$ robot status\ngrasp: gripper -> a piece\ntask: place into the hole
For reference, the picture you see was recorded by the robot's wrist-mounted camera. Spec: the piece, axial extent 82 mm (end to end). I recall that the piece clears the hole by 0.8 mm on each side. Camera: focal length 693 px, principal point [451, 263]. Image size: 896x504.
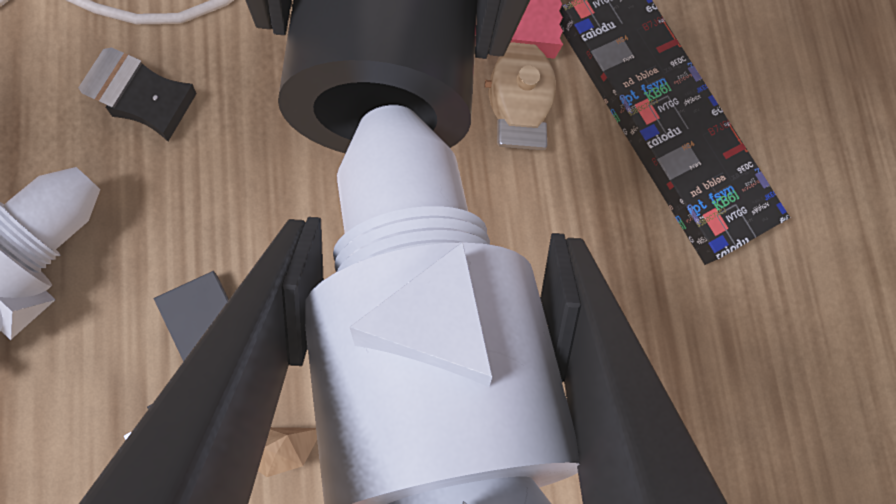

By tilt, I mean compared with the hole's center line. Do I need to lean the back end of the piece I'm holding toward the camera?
No.
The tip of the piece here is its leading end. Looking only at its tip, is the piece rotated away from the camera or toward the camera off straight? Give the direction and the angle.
Away from the camera, 9°
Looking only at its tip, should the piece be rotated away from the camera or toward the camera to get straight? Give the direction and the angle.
Toward the camera, 9°
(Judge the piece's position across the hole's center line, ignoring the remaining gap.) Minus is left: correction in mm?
-2.7 mm
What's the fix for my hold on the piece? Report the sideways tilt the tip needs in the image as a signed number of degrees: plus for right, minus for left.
13°
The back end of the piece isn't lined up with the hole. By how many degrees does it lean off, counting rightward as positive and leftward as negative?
+13°
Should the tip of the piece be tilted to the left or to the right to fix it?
The tip should be tilted to the right.
